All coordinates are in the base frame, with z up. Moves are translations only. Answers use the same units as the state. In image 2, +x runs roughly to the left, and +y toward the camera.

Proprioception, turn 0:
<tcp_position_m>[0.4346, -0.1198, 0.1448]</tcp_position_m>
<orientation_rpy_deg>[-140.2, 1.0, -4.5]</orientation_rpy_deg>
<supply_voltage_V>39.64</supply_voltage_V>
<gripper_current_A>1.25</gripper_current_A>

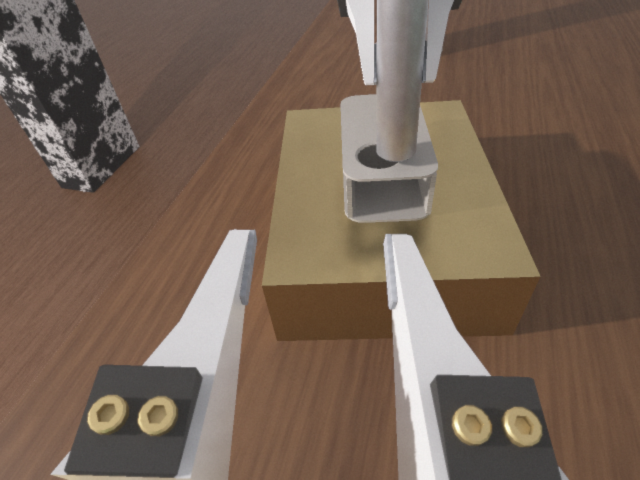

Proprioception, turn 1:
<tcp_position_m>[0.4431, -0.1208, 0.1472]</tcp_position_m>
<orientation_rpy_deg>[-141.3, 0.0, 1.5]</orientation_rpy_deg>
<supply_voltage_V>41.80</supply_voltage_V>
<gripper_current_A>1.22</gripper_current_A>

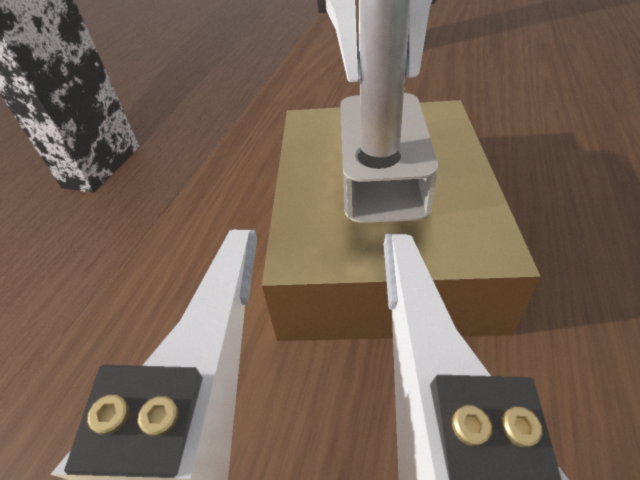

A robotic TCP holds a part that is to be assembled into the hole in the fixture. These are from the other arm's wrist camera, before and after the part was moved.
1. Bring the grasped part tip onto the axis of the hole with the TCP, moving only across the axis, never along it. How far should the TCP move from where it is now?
[0.0002, -0.0026, 0.0000]
